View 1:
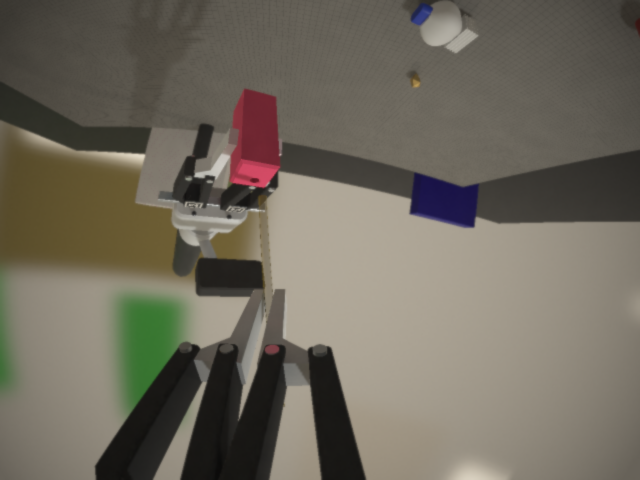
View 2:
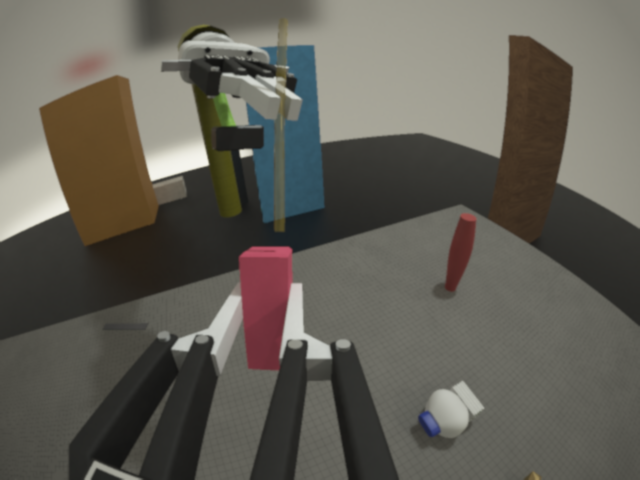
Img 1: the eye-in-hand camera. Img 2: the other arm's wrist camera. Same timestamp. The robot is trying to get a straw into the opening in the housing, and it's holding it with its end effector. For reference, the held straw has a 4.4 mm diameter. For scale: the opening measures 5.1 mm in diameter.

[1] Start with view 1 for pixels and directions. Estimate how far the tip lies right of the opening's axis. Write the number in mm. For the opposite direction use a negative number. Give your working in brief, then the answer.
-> Tip at (262, 196), opening at (254, 180)
Gap along the axis ≈ 8.9 mm
Pushed straight in, it lands at (262, 182)
Its miss has a component of 7.5 px right
Scale that way ≈ 1.84 px/mm
Offset = 7.5 / 1.84 = 4.1 mm
Answer: 4.1

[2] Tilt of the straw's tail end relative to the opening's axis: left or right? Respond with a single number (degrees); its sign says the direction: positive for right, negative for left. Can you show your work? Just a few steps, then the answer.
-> Tip at (262, 196)
50 mm back along its center line: (268, 290)
If it were straight, that would be at (268, 290)
The difference has a component of 0.0 px right
At about 2.11 px/mm, that's 0.0 / 2.11 = 0.0 mm
Its tail end leans asin(0.0 / 50) = 0° that way
Answer: 0

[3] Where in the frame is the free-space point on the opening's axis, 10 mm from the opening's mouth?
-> (254, 196)

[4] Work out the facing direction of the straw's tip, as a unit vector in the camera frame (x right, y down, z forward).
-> [-0.11, -0.95, 0.30]

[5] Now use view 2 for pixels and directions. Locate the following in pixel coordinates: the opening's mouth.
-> (269, 251)

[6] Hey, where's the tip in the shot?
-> (279, 231)

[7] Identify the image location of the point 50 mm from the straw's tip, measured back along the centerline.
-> (279, 118)

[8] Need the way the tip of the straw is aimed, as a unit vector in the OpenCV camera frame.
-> [0.00, 0.99, 0.15]

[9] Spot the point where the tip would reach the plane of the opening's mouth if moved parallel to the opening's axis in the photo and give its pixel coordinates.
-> (279, 251)
